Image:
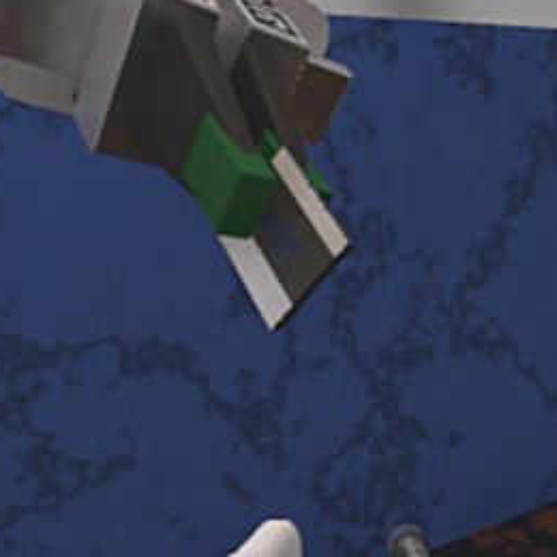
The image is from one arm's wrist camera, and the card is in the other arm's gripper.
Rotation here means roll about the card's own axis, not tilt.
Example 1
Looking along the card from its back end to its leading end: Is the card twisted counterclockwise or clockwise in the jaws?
counterclockwise
